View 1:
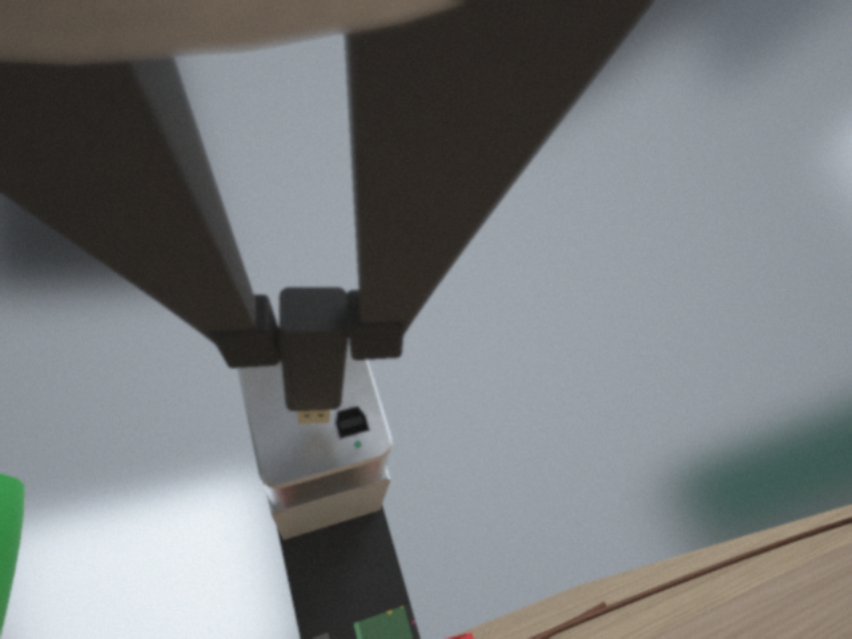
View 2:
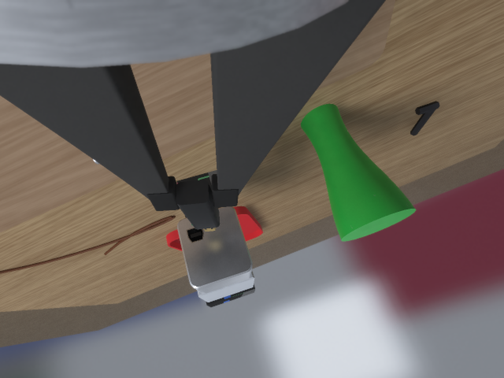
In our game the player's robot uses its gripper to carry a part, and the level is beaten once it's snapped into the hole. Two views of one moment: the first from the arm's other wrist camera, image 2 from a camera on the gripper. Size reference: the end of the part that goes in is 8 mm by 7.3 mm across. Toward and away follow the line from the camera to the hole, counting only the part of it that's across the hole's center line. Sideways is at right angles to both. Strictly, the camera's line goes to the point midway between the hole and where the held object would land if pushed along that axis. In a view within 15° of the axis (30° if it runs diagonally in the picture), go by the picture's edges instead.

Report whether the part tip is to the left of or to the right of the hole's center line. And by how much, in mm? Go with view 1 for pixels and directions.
10.1 mm left
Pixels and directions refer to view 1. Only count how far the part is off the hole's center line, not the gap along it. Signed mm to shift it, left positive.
-10.1 mm
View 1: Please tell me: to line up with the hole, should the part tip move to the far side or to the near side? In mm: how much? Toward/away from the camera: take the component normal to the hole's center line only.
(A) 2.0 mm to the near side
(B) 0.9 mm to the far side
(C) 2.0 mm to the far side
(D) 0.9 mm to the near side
B
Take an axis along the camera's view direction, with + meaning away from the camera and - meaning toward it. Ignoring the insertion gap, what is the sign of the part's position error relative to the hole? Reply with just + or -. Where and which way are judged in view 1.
-
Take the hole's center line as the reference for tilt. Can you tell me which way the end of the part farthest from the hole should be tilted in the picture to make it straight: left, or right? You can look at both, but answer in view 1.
Left
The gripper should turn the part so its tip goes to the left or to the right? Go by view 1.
So the tip goes to the right.
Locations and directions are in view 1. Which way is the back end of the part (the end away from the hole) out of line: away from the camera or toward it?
Away from the camera
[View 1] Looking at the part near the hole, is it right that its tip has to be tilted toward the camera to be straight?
No
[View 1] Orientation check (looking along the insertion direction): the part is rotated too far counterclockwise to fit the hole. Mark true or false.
False
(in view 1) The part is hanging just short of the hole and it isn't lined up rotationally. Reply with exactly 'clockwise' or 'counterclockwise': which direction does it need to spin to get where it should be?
counterclockwise
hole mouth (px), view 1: [351, 421]
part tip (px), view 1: [313, 410]
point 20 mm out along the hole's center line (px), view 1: [353, 396]
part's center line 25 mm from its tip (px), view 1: [313, 368]
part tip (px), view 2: [210, 224]
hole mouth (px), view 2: [195, 234]
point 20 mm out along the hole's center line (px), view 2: [189, 223]
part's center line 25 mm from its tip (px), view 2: [202, 211]
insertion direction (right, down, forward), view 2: [-0.01, 0.43, 0.90]
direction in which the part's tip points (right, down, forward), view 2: [0.02, 0.38, 0.93]
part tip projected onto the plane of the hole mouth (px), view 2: [212, 231]
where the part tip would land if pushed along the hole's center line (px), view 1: [314, 425]
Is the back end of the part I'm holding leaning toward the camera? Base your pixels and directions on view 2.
Yes.
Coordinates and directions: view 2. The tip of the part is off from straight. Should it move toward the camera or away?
toward
